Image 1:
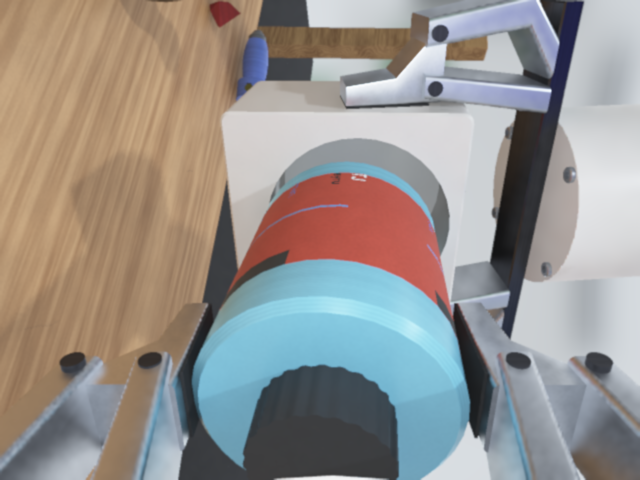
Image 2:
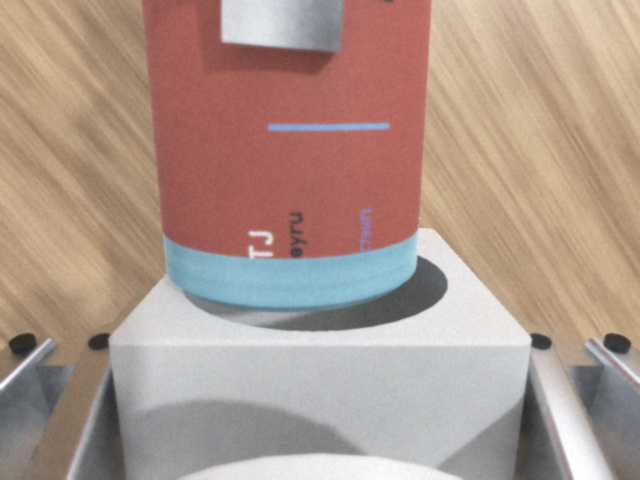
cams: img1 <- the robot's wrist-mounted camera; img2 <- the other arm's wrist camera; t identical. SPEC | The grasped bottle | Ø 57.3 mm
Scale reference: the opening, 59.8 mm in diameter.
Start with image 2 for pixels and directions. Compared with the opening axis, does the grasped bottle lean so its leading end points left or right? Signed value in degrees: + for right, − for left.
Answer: 0.0

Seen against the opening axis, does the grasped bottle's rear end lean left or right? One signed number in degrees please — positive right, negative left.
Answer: 0.0

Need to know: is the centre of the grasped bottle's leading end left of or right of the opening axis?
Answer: Left

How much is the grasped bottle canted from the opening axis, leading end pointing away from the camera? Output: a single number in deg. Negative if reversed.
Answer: 0.0

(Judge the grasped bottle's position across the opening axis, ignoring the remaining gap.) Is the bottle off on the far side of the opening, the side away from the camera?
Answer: Yes

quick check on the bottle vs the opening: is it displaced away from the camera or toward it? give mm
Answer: away from the camera, 3 mm
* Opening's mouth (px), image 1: [356, 226]
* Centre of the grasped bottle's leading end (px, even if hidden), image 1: [347, 241]
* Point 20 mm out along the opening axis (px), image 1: [353, 257]
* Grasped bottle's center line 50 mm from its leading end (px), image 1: [335, 340]
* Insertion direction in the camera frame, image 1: [0.11, -0.48, 0.87]
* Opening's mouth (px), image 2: [315, 273]
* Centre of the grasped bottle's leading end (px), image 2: [293, 265]
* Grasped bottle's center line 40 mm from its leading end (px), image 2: [290, 89]
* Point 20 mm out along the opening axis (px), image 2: [314, 187]
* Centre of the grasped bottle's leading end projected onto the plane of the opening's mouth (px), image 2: [293, 268]
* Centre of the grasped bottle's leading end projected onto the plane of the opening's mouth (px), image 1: [347, 239]
